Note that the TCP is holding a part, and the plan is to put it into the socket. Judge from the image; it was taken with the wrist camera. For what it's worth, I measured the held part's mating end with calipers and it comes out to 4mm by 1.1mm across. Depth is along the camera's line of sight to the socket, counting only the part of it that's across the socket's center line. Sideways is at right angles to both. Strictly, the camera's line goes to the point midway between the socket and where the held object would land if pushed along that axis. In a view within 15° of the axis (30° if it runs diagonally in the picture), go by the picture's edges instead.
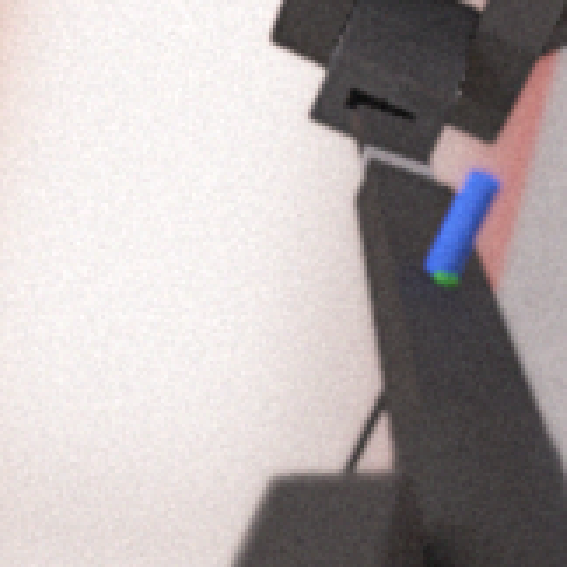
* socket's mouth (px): (380, 111)
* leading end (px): (384, 119)
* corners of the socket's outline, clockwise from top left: (352, 87), (417, 115), (408, 134), (344, 106)
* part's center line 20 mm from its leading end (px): (426, 277)
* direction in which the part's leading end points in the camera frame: [-0.19, -0.39, 0.90]
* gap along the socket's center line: 5 mm
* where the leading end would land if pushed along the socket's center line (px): (393, 94)
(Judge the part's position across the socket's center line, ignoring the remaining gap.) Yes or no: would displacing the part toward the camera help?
No
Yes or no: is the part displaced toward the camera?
Yes
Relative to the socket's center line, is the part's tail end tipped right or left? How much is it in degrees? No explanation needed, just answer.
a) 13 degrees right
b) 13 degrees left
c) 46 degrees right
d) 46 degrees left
a
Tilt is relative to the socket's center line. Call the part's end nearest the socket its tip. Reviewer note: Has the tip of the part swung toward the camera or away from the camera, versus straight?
The tip has swung 2° toward the camera.
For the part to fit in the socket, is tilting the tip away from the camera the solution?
Yes
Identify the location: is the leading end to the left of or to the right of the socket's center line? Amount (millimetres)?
0 mm
